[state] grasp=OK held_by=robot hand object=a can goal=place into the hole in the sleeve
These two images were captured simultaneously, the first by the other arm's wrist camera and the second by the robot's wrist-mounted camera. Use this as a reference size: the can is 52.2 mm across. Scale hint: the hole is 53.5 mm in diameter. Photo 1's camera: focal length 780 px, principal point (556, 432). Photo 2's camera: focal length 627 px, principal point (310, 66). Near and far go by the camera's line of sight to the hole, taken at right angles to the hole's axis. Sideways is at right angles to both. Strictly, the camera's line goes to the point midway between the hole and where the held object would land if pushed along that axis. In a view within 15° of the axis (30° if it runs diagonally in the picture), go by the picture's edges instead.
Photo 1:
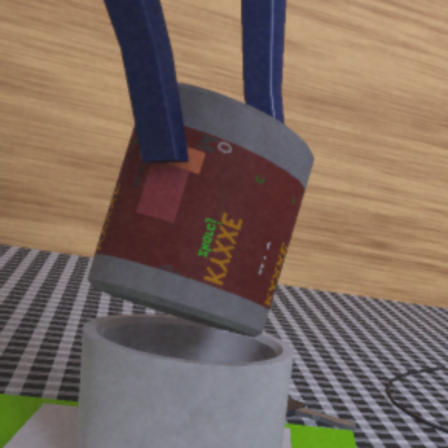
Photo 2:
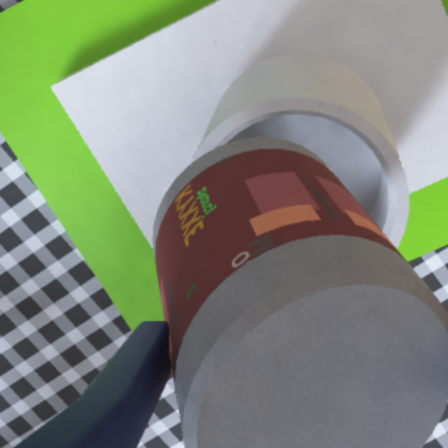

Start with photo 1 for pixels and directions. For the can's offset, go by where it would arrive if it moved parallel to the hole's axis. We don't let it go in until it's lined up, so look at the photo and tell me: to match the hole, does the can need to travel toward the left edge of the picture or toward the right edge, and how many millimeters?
Toward the right edge, 5.7 mm
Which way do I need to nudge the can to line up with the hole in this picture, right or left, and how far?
Right, 5.7 mm
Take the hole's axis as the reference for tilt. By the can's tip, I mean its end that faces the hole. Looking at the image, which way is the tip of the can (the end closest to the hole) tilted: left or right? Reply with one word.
left
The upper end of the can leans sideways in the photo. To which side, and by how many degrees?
Right, 11°
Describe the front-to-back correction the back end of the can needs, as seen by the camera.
Leaning toward the camera
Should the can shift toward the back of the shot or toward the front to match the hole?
Toward the back
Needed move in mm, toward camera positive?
-10.7 mm
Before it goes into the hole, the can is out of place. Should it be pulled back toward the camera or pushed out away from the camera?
Pushed out
